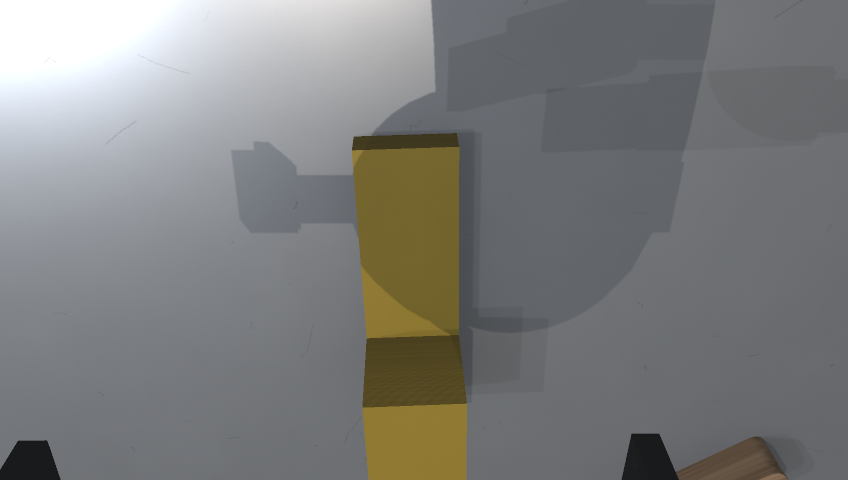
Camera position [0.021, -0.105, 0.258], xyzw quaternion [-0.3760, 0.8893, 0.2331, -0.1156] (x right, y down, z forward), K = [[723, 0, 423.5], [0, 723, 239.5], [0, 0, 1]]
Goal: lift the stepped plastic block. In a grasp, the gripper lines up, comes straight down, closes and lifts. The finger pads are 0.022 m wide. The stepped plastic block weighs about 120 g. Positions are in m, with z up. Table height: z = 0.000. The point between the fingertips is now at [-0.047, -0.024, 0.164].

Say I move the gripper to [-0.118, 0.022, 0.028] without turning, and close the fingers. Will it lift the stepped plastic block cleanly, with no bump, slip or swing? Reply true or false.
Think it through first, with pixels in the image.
Open fingertips: [290, 357] and [543, 355]
Their height above the table: 0.028 m
Way in: clear.
The fingers overlap it by 0.027 m from their tips.
Width at the pads: 0.039 m
Once gripped, the pads press on it head-on.
Weight: about 120 g
Center of mass: [413, 345], 0.003 m horizontally from the middle of where it's gripped
The pads can hold that.
Answer: true

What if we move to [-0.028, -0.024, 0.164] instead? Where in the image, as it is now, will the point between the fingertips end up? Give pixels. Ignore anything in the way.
[267, 421]

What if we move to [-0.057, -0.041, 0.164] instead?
[453, 456]
